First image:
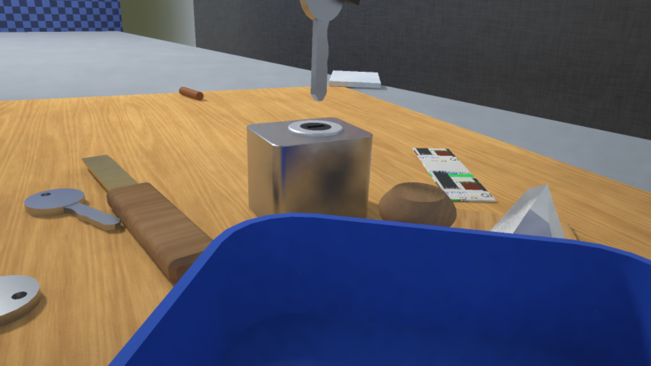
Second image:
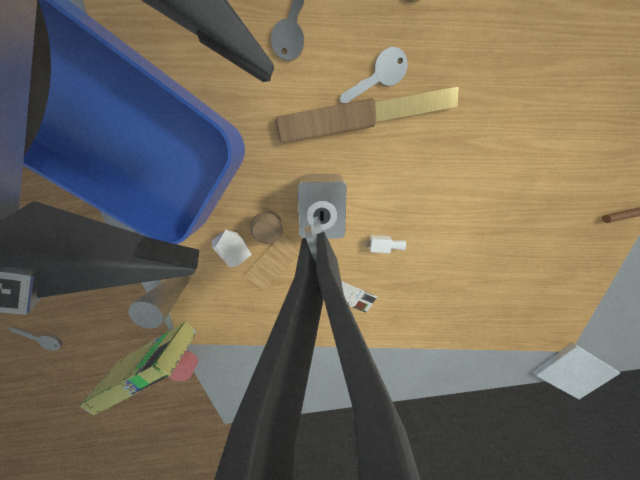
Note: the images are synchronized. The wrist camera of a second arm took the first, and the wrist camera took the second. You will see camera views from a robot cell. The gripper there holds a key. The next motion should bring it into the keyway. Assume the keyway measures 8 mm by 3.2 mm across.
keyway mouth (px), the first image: [315, 126]
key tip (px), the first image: [318, 100]
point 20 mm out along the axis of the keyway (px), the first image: [317, 78]
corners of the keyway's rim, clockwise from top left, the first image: [305, 126], [322, 124], [325, 126], [308, 128]
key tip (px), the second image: [317, 220]
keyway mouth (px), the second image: [321, 216]
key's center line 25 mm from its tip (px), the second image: [316, 233]
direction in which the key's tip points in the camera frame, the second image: [0.01, -0.40, 0.92]
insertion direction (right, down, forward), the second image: [0.00, -0.40, 0.92]
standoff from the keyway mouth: 11.5 mm
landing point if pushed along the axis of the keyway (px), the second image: [317, 215]
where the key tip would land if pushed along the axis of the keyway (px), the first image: [317, 128]
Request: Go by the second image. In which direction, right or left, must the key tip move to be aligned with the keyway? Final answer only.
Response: right
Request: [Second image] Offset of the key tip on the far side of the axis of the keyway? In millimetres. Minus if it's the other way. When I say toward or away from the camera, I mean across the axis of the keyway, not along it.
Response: -0.5
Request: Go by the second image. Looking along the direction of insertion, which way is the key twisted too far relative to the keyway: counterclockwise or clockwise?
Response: counterclockwise
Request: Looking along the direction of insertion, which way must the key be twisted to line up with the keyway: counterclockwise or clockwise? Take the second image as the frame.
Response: clockwise
